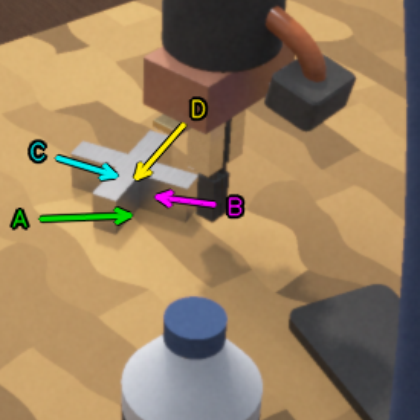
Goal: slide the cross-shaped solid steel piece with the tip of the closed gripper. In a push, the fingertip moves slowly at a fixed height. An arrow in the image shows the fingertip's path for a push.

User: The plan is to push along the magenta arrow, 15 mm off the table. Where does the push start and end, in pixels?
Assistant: From (213, 204) to (158, 197)

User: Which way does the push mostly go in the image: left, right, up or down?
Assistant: left

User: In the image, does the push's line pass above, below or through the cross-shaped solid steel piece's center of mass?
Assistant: Below it

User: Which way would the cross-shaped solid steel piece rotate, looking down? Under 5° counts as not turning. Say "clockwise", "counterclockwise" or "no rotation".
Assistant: clockwise
